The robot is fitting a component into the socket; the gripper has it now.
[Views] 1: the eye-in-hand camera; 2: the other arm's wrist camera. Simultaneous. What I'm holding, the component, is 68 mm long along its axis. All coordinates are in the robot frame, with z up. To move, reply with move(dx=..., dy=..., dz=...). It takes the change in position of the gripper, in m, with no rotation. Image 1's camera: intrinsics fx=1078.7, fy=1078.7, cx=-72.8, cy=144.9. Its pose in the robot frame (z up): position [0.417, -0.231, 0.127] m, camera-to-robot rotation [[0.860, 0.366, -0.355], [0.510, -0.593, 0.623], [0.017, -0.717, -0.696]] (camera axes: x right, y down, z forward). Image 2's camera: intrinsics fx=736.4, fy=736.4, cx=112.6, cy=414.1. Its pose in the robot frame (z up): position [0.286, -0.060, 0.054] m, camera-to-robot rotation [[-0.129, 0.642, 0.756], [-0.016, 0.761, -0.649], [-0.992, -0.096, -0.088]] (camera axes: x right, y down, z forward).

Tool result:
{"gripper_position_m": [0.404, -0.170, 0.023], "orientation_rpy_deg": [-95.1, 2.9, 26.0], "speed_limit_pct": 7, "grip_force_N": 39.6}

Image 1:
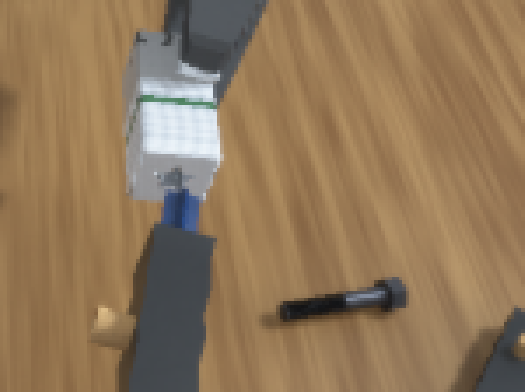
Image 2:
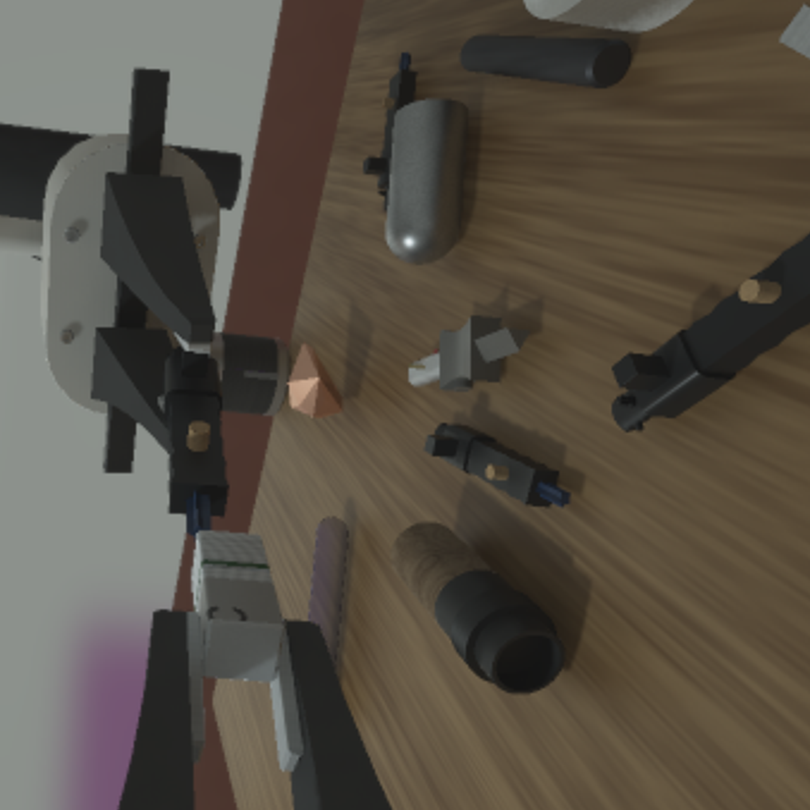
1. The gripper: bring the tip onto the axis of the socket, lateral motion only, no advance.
move(dx=0.000, dy=0.000, dz=-0.004)
